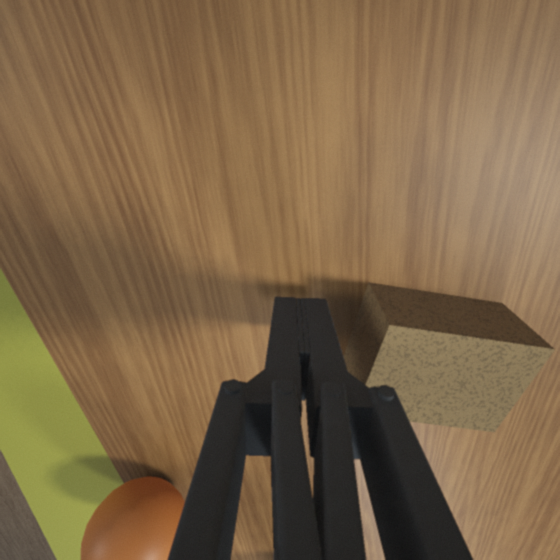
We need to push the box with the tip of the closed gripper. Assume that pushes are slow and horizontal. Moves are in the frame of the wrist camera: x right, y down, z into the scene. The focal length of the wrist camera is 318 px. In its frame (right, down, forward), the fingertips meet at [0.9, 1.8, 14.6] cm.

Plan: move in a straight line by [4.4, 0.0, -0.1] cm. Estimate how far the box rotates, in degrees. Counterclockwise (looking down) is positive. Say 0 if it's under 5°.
-7

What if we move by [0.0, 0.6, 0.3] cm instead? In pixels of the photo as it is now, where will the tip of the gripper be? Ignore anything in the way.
[298, 330]
